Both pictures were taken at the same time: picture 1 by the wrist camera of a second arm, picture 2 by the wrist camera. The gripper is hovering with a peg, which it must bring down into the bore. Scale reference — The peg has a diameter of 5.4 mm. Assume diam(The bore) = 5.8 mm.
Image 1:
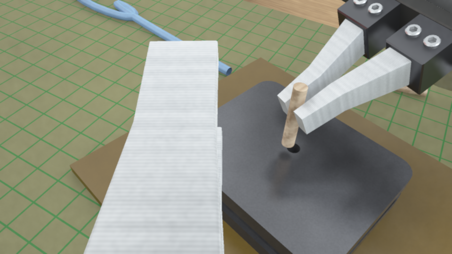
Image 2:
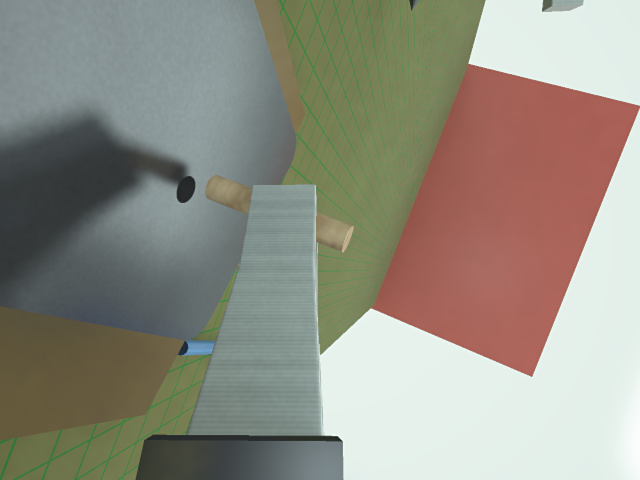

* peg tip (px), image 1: [287, 143]
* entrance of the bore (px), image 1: [293, 148]
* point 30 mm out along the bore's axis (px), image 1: [306, 94]
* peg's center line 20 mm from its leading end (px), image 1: [295, 107]
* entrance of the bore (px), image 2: [186, 189]
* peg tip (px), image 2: [213, 187]
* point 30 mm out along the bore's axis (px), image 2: [318, 241]
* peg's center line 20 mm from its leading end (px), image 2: [298, 220]
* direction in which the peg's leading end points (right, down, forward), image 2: [-0.90, -0.36, 0.24]
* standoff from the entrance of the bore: 4.2 mm
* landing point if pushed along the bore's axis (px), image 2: [196, 180]
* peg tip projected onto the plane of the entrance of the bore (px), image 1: [286, 149]

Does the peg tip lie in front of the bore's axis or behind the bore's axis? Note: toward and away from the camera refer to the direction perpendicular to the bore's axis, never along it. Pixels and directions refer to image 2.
behind

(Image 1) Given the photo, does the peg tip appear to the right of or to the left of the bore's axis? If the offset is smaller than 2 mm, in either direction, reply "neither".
left
